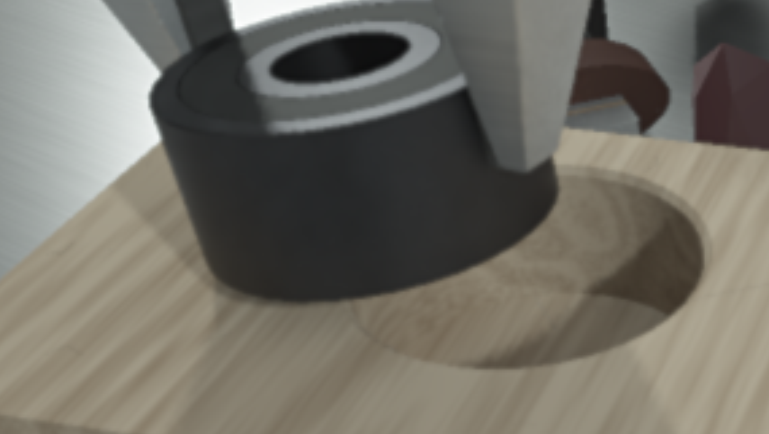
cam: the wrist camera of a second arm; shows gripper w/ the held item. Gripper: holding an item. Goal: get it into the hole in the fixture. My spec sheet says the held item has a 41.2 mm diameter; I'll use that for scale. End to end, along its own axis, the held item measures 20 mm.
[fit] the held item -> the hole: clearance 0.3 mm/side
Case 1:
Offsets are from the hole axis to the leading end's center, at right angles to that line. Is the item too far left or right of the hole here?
left
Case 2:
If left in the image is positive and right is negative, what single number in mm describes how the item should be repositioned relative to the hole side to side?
-15.2 mm
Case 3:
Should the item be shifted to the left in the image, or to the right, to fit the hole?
It should be shifted to the right.
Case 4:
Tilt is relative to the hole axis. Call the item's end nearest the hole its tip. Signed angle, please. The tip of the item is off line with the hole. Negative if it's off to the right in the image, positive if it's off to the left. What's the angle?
-4°
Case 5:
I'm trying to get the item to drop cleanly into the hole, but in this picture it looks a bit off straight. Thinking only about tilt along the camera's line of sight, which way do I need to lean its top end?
Toward the camera
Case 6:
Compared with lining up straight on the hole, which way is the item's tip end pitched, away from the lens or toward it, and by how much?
Toward the lens, 6°
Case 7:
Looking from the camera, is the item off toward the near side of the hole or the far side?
Far side
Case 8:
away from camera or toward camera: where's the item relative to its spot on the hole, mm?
away from camera, 7.6 mm
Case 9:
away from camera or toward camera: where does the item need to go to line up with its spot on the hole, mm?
toward camera, 7.6 mm
